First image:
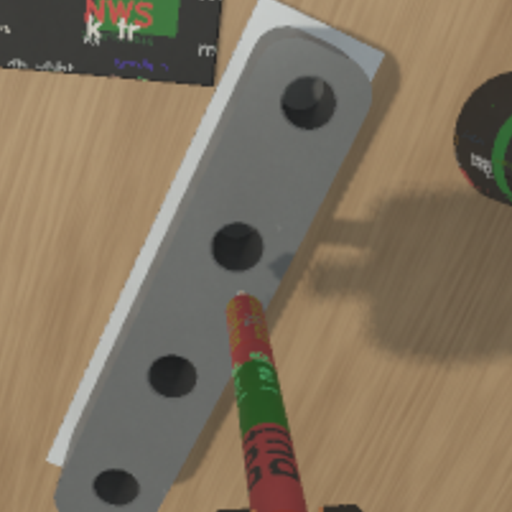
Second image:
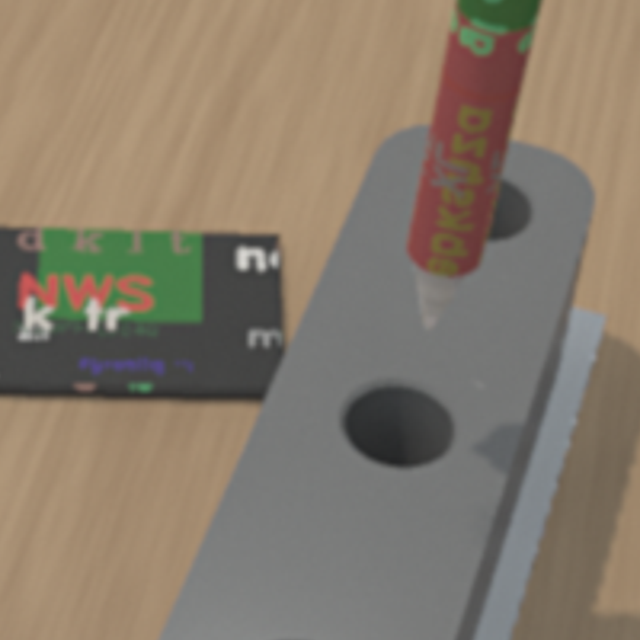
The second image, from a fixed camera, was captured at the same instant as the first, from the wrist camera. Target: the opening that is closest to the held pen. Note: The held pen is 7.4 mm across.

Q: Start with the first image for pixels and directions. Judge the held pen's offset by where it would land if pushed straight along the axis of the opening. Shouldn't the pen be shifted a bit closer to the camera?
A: Yes

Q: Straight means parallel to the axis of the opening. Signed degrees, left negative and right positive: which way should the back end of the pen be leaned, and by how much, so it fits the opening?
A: -3°

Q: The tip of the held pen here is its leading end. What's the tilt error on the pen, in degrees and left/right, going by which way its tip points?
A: 3° left
